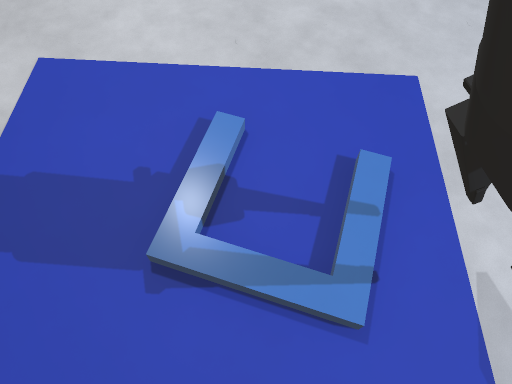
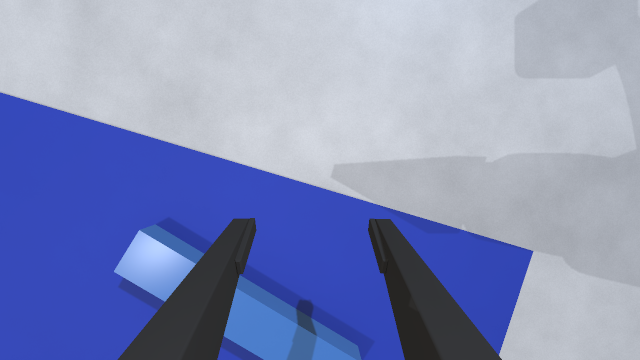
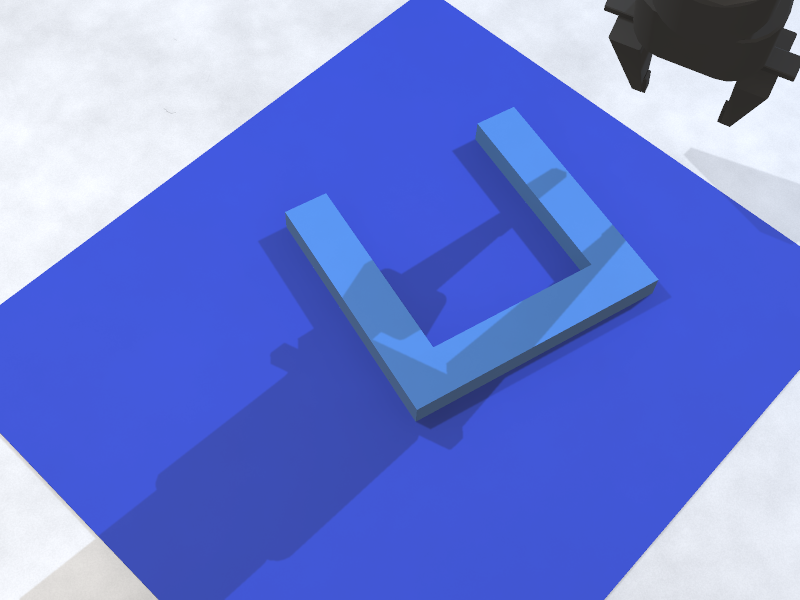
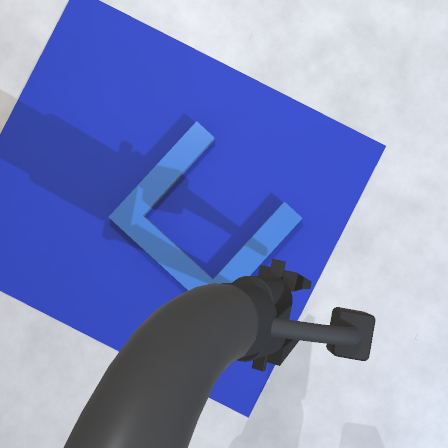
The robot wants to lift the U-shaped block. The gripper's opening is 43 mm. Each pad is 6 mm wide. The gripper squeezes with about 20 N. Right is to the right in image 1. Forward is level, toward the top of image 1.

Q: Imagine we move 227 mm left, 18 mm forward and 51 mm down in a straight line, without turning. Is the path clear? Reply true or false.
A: false
